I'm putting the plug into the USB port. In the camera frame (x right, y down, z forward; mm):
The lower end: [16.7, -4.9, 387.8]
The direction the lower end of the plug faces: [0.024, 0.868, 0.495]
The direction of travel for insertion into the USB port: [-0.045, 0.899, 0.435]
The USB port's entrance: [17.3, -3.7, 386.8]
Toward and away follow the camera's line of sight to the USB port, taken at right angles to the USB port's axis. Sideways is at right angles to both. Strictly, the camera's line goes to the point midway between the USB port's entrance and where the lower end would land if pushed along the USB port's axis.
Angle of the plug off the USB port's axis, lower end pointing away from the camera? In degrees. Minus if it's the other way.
4
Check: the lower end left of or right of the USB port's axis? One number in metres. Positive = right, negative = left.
-0.0007
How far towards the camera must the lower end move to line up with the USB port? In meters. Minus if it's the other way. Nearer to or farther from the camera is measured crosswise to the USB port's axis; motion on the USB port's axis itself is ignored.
0.0013
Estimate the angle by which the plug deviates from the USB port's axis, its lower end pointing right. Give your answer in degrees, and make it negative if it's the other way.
4
